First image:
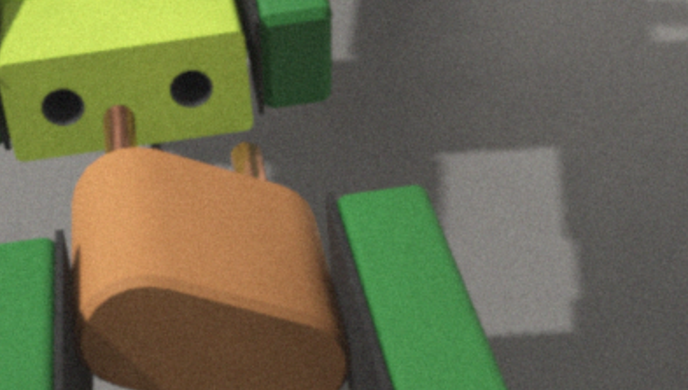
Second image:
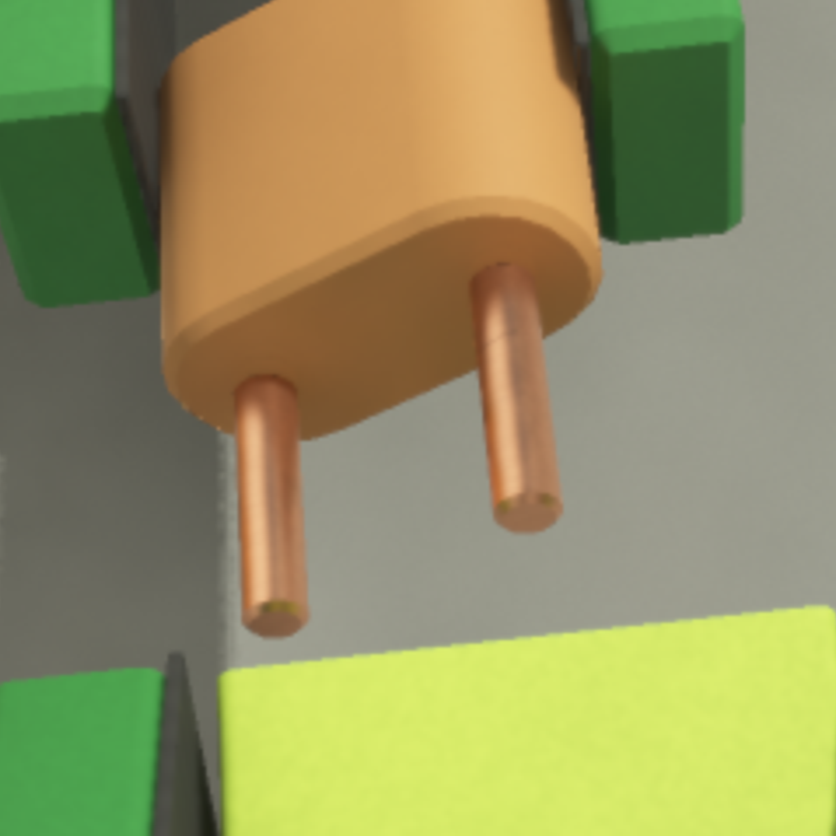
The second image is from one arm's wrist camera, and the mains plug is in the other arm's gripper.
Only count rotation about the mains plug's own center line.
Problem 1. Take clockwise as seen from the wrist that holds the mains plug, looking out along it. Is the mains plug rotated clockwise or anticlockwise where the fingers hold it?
clockwise

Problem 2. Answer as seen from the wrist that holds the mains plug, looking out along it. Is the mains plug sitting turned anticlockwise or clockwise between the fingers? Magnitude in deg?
28° clockwise
